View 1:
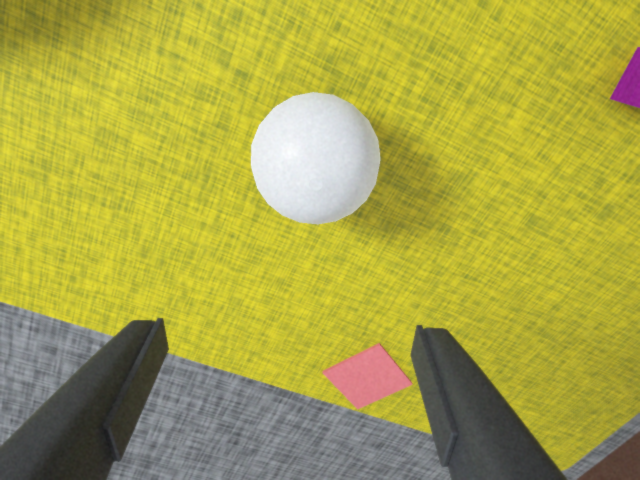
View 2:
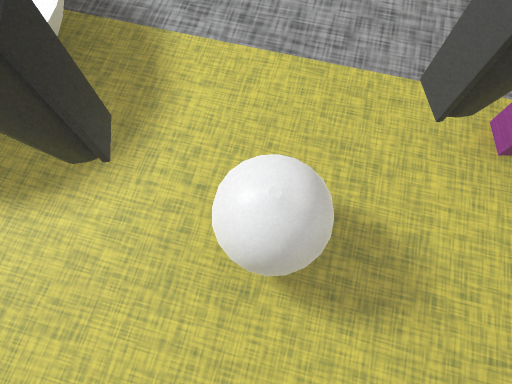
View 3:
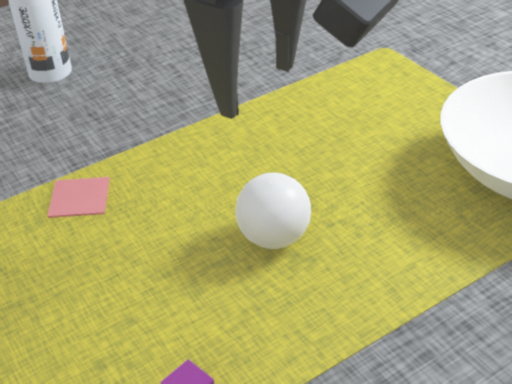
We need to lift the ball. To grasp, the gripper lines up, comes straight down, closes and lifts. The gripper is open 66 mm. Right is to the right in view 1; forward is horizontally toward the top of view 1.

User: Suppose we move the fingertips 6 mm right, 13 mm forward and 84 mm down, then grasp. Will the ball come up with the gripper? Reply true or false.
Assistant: false
